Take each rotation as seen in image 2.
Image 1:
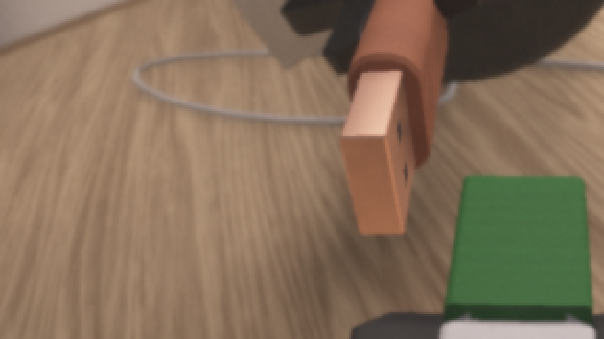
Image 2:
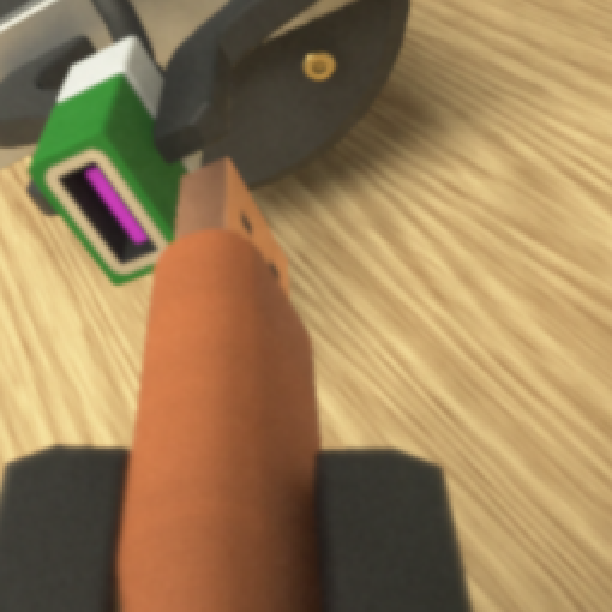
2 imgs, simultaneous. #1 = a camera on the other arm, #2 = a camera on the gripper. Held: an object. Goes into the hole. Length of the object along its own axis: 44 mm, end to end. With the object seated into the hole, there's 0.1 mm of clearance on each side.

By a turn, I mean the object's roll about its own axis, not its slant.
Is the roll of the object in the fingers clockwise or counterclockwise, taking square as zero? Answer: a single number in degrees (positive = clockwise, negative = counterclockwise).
-27
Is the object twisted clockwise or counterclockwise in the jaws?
counterclockwise
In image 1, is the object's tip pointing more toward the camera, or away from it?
toward
